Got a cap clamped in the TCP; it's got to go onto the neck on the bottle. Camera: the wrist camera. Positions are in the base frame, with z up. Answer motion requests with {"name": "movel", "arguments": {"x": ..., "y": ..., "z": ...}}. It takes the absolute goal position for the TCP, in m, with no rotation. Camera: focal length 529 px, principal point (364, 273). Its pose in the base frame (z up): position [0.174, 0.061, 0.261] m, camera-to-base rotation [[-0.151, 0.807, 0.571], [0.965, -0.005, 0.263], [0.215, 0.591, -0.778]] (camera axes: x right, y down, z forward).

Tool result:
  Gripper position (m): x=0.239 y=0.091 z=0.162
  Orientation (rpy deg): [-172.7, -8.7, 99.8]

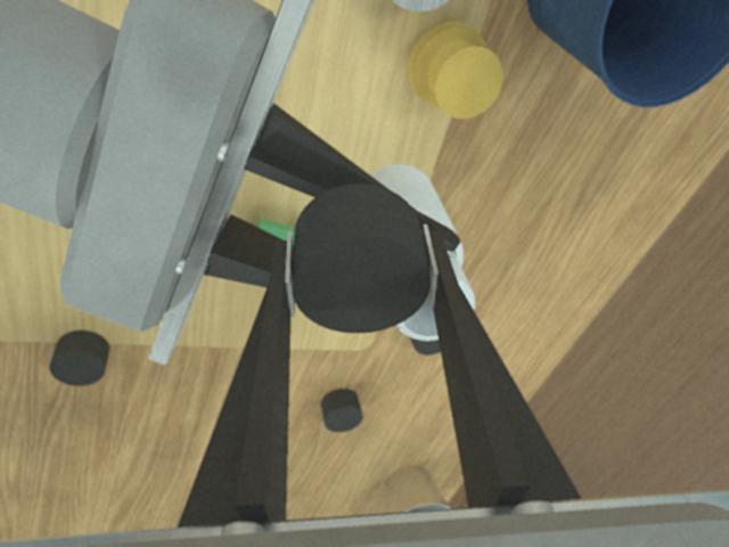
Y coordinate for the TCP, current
0.091
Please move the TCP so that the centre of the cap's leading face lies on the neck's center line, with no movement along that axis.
{"name": "movel", "arguments": {"x": 0.264, "y": 0.117, "z": 0.165}}
